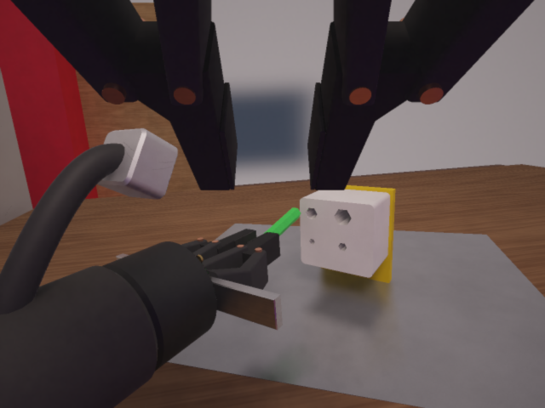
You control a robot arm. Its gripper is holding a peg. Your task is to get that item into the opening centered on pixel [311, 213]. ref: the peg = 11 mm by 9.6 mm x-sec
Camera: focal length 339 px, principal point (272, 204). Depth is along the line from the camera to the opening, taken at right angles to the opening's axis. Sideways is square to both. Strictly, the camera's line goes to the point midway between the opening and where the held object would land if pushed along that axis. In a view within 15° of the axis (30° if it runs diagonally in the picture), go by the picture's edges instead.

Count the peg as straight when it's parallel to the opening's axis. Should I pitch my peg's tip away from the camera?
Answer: Yes.
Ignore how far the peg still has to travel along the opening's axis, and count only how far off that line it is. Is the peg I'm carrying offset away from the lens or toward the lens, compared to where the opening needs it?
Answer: It's offset away from the lens.
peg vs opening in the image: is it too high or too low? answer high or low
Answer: high
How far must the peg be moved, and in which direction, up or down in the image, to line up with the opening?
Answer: 8 mm down
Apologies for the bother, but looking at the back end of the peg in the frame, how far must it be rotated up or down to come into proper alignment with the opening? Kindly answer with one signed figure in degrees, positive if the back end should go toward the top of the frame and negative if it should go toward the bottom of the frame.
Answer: +10°
